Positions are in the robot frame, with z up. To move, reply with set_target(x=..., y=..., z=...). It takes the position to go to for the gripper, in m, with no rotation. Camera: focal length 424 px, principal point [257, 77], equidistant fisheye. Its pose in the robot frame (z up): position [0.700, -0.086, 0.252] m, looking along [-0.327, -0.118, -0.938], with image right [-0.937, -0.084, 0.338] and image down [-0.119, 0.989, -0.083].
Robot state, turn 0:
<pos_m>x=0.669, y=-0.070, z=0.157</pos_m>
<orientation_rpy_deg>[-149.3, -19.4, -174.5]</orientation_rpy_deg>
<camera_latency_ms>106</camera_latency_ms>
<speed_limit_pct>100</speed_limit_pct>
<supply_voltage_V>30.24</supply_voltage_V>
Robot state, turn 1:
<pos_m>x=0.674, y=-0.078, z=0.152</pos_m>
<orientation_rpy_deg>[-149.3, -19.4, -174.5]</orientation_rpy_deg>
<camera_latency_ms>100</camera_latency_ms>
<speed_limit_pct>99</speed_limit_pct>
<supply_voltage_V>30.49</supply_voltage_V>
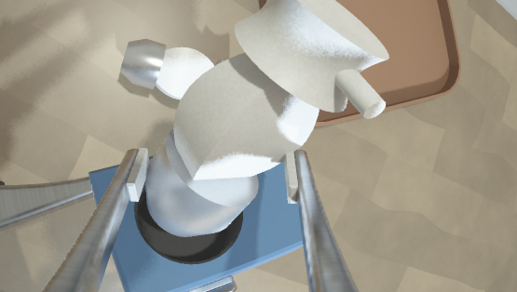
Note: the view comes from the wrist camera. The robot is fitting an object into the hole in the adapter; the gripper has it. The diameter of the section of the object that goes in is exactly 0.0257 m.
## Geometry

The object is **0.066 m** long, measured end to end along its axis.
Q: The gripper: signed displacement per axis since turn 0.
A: x=0.005, y=-0.008, z=-0.005
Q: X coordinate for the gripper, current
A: 0.674 m
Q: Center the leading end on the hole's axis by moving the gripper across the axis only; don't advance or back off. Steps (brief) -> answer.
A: Now at x=0.674, y=-0.078, z=0.152
Move by x=-0.004, y=-0.001, z=0.000
x: 0.674 - 0.004 = 0.670
y: -0.078 - 0.001 = -0.079
z: 0.152 + 0.000 = 0.152
Answer: set_target(x=0.670, y=-0.079, z=0.152)
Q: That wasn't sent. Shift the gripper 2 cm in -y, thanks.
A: set_target(x=0.674, y=-0.098, z=0.152)
